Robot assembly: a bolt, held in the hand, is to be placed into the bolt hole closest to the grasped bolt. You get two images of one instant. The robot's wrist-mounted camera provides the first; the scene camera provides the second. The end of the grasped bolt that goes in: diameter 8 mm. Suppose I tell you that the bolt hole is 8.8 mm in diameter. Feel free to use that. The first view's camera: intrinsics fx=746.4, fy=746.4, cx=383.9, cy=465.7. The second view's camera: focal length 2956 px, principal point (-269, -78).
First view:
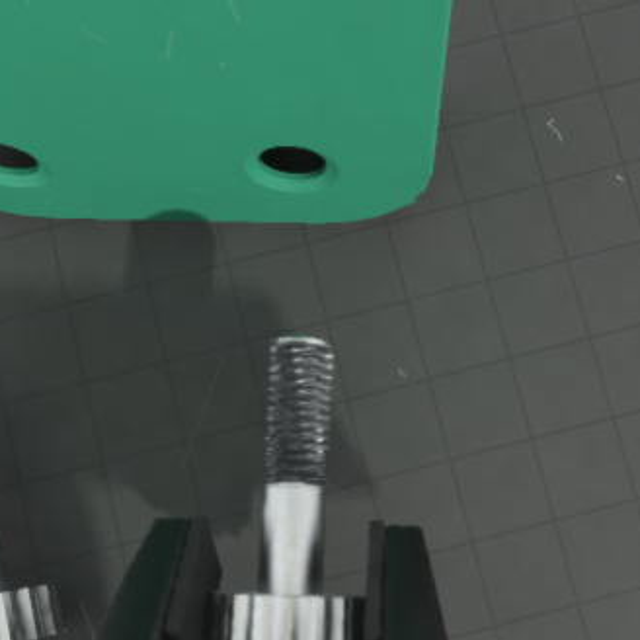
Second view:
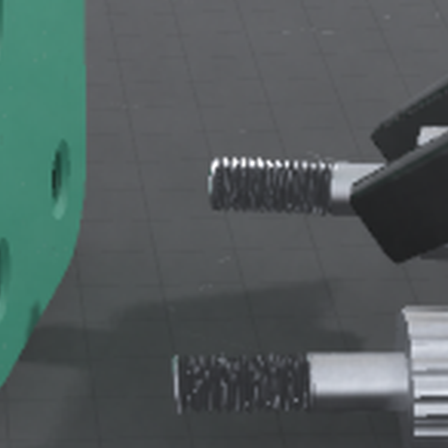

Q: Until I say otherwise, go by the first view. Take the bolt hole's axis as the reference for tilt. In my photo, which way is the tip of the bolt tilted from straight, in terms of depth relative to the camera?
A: Away from the camera
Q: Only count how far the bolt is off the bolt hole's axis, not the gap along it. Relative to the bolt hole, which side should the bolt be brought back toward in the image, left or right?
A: Left
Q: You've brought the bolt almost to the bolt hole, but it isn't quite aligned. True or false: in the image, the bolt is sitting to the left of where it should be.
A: False
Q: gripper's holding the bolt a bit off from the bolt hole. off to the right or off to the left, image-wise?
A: to the right
